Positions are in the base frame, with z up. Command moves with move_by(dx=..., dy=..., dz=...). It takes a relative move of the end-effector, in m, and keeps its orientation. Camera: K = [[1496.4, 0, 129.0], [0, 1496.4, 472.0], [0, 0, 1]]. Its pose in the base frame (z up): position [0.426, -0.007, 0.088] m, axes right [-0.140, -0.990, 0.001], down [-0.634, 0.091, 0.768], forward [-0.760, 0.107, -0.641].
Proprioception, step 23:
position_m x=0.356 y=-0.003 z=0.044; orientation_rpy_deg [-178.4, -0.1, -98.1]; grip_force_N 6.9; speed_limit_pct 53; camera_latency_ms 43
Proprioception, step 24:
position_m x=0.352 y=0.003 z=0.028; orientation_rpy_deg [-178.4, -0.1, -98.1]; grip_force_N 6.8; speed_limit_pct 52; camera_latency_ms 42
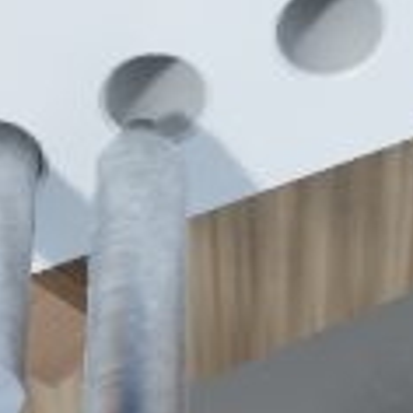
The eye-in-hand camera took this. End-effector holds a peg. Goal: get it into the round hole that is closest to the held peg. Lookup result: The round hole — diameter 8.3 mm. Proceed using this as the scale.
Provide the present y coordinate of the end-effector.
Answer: 0.003

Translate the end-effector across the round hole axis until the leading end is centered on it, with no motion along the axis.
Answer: move_by(dx=0.001, dy=-0.001, dz=0.000)

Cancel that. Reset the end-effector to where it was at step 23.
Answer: move_by(dx=0.004, dy=-0.006, dz=0.016)

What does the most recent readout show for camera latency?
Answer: 42 ms
